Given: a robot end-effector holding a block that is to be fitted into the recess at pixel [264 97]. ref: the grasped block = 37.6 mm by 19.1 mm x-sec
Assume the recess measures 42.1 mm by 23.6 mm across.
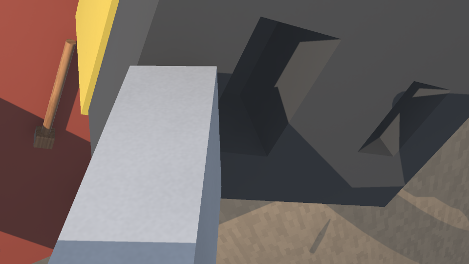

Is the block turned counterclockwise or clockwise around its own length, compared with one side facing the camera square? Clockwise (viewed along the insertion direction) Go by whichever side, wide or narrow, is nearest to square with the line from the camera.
Counterclockwise
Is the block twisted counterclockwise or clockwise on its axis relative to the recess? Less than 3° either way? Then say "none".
Counterclockwise
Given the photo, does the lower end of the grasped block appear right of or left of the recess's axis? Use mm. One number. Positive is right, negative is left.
-22.9
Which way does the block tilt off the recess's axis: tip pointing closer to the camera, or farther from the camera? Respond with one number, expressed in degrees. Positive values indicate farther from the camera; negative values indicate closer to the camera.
11
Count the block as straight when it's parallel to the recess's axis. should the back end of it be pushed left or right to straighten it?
right
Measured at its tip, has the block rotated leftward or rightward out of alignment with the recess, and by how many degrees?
Rightward, 15°
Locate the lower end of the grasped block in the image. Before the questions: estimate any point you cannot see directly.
[180, 130]
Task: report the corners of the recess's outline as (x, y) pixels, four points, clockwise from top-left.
[260, 16], [341, 39], [267, 156], [194, 149]
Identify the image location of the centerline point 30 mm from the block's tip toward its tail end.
[161, 227]
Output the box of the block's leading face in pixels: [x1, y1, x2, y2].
[134, 66, 218, 183]
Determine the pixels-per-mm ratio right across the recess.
3.8
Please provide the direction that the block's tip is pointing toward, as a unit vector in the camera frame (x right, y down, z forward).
[0.03, -0.63, 0.78]
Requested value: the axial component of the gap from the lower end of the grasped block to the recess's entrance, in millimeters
4.8 mm
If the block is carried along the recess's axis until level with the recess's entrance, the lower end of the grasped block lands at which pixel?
[177, 118]
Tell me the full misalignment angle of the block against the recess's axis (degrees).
19°
